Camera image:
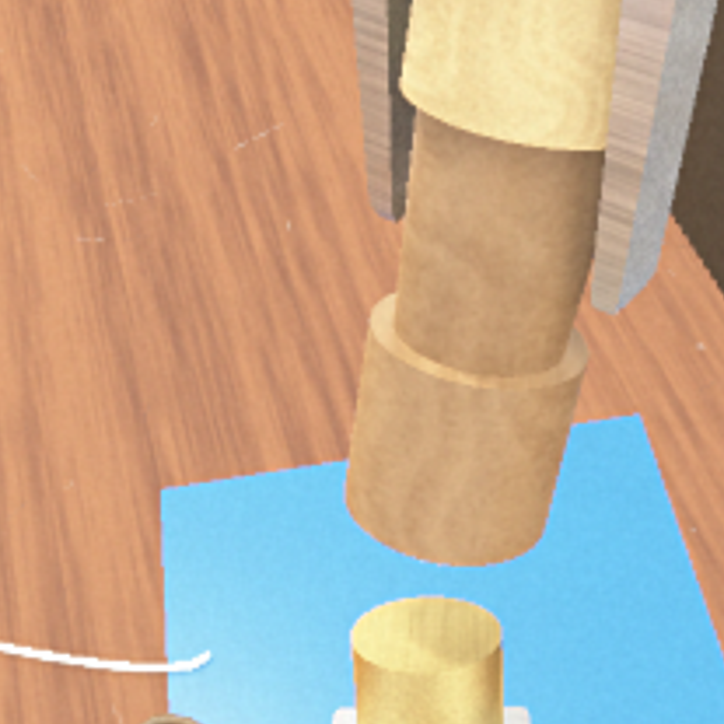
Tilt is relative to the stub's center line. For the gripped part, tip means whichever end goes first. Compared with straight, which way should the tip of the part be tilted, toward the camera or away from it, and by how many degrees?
Toward the camera, 9°
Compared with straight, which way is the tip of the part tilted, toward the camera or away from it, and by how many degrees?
Away from the camera, 9°
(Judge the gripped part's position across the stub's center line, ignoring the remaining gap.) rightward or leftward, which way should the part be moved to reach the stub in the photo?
leftward
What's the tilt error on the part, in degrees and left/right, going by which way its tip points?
11° left
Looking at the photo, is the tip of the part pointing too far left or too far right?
It's pointing too far left.
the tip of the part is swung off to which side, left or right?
left
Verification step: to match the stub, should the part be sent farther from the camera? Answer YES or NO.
NO
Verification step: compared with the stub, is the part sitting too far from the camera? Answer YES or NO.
YES
